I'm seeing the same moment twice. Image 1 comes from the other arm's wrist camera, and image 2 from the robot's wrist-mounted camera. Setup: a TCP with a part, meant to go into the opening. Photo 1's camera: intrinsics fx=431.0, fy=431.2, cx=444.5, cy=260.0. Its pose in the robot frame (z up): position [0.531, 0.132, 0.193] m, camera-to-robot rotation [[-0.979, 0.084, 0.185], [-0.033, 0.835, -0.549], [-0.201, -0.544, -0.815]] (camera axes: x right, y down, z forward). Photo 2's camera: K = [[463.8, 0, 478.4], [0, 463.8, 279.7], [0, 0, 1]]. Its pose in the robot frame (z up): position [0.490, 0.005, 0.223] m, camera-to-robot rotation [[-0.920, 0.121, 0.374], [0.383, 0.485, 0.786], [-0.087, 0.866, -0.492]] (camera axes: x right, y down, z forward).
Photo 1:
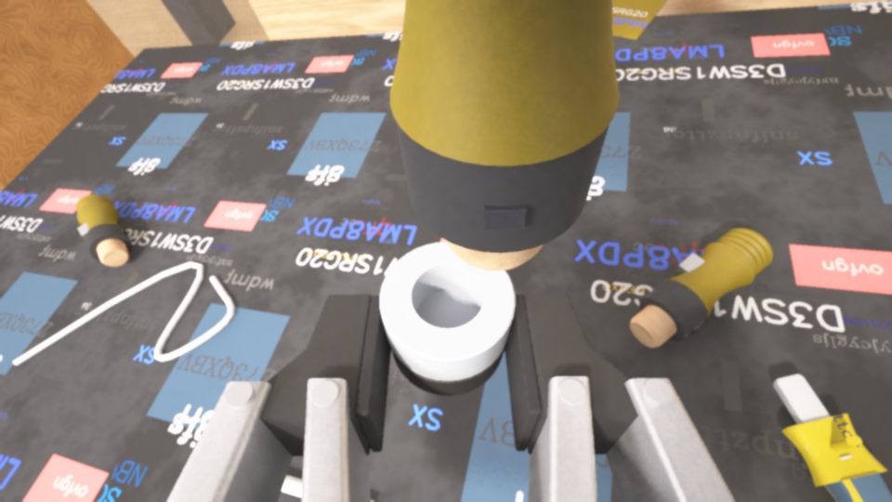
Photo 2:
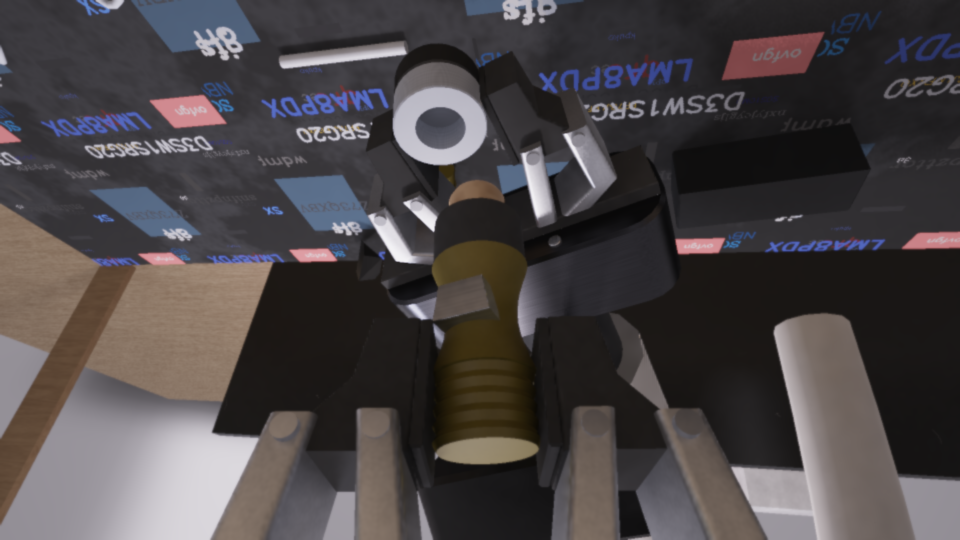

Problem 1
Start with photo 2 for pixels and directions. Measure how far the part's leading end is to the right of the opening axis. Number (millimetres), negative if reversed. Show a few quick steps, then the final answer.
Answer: Tip at (476, 197), opening at (440, 129)
Gap along the axis ≈ 27.6 mm
Pushed straight in, it lands at (469, 133)
Its miss has a component of 28.3 px to the right
Scale that way ≈ 3.29 px/mm
Offset = 28.3 / 3.29 = 8.6 mm
Answer: 8.6
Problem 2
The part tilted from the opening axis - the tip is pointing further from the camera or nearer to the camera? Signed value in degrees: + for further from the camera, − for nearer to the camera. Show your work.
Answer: If it were straight, the part would be seen about 45° from end-on
It's seen about 46° from end-on
Its back end leans 46 - 45 = 1° further from the camera, so its tip points nearer to the camera
Answer: -1
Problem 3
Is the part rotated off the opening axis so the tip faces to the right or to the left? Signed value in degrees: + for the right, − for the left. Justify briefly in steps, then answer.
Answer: Tip at (476, 197)
50 mm back along its center line: (483, 369)
If it were straight, that would be at (495, 367)
The difference has a component of 12.0 px to the left
At about 4.73 px/mm, that's 12.0 / 4.73 = 2.5 mm
Its back end leans asin(2.5 / 50) = 3° that way, so its tip points to the right
Answer: 3
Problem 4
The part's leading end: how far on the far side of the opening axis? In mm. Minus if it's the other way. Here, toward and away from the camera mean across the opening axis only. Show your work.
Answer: Photo 2: tip at (476, 197), opening at (440, 129)
Photo 1: tip at (493, 234), opening at (447, 295)
Let g be the gap along the axis, d the offset away from photo 2's camera, and s the offset to the right in photo 2
s ≈ 8.6 mm
In photo 2 it looks 18.1 mm out along the axis: 0.6 g + 0.8 d - 0.04 s = 18.1
In photo 1 it looks 8.9 mm out along the axis: 0.5 g - 0.8 d - 0.34 s = 8.9
Solving: g = 27.5 mm, d = 2.4 mm
Answer: 2.4
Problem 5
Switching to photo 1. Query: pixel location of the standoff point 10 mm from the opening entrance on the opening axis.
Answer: (447, 268)
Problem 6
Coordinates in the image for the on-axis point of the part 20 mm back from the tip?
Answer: (499, 123)
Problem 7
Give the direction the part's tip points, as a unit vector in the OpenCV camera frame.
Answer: [0.06, 0.57, 0.82]
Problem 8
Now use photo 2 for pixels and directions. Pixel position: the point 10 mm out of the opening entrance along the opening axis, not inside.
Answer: (441, 150)
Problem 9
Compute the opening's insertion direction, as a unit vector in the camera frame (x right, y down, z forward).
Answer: [-0.08, -0.82, 0.57]
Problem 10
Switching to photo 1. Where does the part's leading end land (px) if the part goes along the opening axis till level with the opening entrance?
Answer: (482, 318)
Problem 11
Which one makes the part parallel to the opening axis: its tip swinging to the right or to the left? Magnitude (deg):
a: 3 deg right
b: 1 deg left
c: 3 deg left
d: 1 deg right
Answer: c
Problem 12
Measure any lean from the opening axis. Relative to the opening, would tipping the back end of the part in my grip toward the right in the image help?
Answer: Yes
